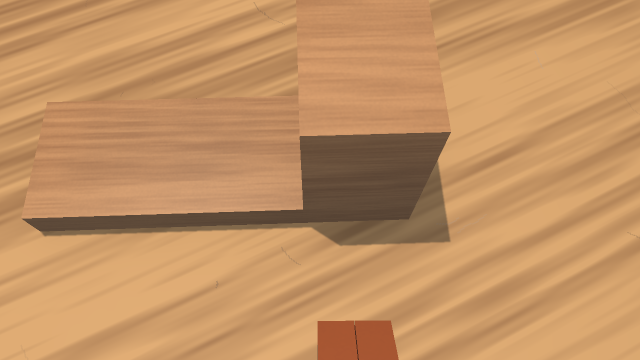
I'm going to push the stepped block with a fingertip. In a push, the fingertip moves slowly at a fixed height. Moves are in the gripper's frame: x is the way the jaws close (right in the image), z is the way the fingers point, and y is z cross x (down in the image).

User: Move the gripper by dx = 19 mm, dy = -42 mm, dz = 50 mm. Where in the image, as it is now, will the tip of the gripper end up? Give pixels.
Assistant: (412, 104)

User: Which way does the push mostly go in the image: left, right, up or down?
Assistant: up

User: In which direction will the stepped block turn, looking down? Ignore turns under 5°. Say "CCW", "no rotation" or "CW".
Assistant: CCW
